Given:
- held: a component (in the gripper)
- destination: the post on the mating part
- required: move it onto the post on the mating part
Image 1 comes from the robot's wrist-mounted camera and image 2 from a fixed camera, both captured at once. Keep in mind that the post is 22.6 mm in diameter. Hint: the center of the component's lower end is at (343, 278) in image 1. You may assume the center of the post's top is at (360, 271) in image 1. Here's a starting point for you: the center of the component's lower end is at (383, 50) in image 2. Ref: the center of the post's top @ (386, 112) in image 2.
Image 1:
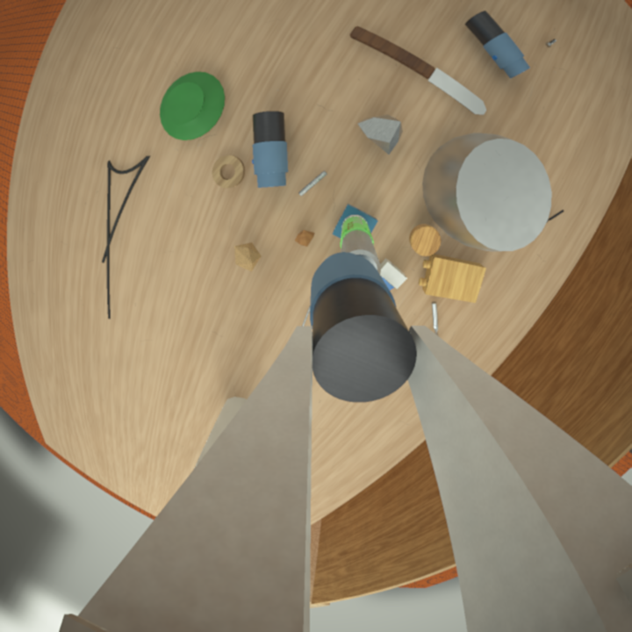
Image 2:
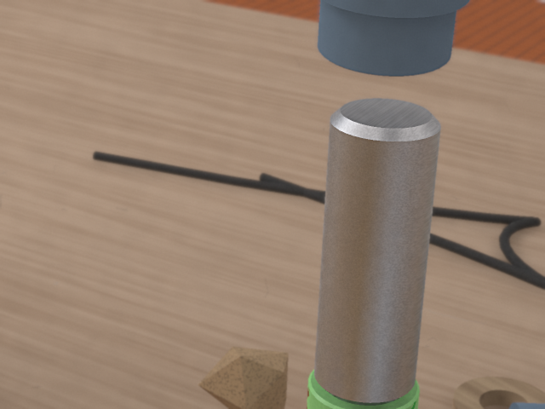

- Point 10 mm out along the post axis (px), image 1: (360, 277)
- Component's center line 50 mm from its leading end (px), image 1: (356, 325)
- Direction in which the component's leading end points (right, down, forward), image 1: [0.00, -0.44, 0.90]
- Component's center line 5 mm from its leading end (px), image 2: (386, 27)
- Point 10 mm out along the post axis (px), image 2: (389, 65)
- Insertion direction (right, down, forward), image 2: [-0.04, 0.92, 0.40]
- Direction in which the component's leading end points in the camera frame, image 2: [-0.04, 0.87, 0.49]
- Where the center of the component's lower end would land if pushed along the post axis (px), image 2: (380, 99)
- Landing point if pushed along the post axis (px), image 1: (344, 272)

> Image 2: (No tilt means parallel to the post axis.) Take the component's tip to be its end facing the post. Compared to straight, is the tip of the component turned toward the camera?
No

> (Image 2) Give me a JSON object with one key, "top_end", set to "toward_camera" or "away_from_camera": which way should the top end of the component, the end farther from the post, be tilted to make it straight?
{"top_end": "away_from_camera"}

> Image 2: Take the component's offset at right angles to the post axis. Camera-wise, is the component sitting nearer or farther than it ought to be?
farther

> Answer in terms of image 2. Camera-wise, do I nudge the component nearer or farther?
nearer

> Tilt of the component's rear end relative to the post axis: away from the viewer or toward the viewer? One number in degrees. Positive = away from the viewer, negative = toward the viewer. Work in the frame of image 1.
0
